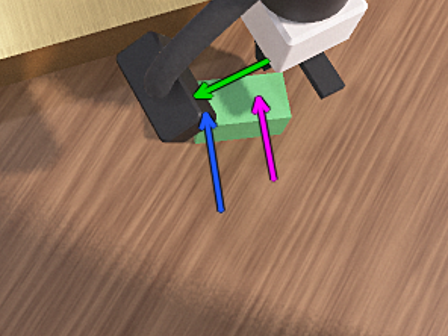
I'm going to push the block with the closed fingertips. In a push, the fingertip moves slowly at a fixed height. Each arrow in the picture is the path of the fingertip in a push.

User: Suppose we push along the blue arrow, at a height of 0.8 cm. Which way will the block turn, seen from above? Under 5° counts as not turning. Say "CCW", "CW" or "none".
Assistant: CW
